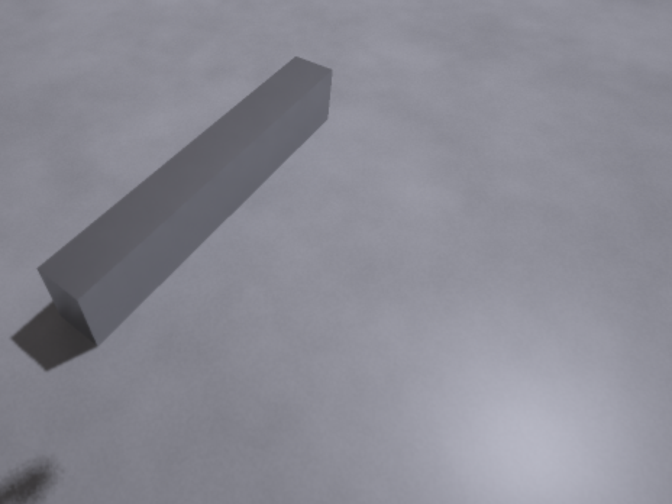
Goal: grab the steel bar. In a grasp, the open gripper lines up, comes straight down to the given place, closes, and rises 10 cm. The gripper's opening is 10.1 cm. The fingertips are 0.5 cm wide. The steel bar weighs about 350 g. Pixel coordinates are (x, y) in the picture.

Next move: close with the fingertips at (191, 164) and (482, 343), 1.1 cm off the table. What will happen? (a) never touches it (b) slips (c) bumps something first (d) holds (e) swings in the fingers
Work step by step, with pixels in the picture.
Way in: clear.
The fingers overlap it by 1.3 cm from their tips.
Width at the pads: 1.6 cm
Once gripped, the pads press on it head-on.
Weight: about 350 g
Center of mass: (212, 178), 0.1 cm horizontally from the middle of where it's gripped
The pads can hold that.
Answer: d
